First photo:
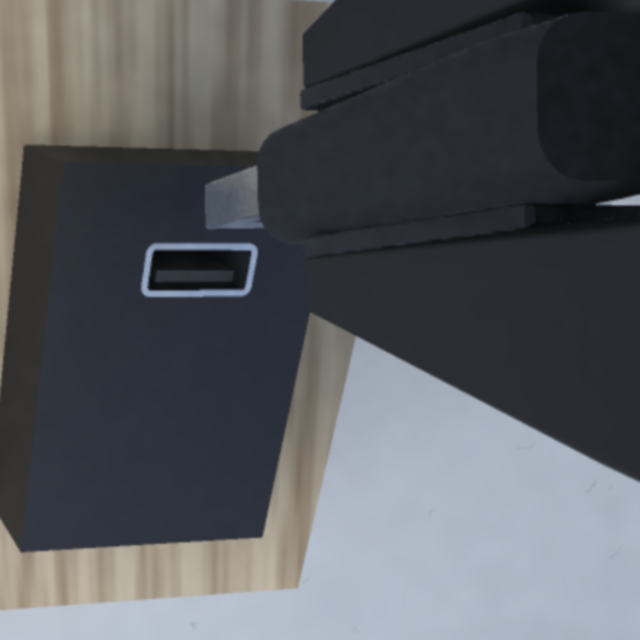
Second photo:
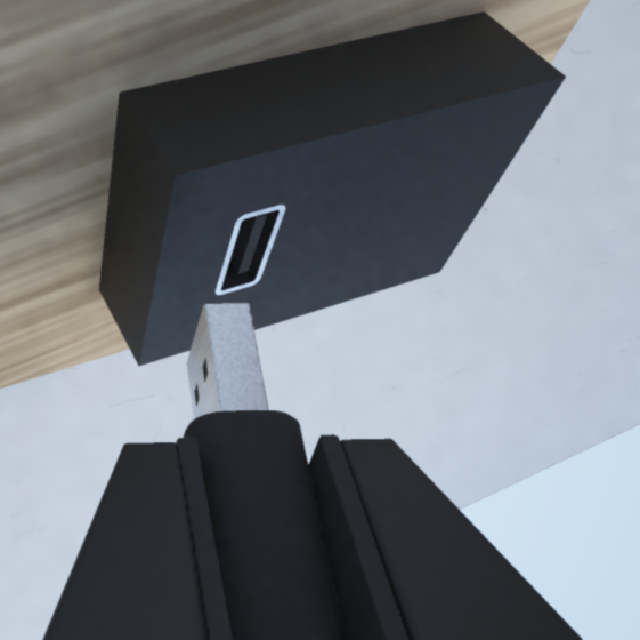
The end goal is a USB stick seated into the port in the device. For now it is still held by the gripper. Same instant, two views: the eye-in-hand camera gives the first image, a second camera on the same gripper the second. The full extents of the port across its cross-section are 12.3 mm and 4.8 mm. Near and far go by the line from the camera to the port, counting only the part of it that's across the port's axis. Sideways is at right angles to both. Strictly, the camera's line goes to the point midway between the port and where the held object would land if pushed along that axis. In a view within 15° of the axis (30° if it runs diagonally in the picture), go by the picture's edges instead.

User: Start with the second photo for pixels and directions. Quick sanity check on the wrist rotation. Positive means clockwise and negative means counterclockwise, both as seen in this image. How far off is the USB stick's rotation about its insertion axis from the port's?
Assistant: -2°

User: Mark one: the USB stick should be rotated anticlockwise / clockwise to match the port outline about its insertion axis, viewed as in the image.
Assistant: clockwise

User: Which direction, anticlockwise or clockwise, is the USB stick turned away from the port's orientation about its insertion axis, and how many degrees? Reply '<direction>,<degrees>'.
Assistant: anticlockwise,2

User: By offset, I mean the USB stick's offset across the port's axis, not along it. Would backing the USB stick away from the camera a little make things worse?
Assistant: No

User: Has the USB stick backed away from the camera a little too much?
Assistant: No

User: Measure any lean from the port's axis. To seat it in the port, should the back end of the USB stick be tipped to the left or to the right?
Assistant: right

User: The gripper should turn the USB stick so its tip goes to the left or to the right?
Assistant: So the tip goes to the left.

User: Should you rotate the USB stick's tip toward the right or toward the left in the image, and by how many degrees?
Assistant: Toward the left, 19°

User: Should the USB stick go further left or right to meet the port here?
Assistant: right

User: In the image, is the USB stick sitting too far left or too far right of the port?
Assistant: Left
